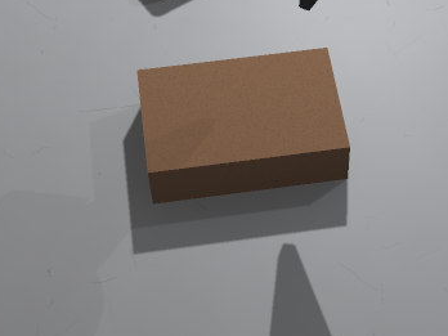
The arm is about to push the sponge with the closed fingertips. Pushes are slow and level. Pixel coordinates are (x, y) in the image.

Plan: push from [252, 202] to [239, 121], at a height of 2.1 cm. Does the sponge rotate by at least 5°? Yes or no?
No

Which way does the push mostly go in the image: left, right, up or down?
up
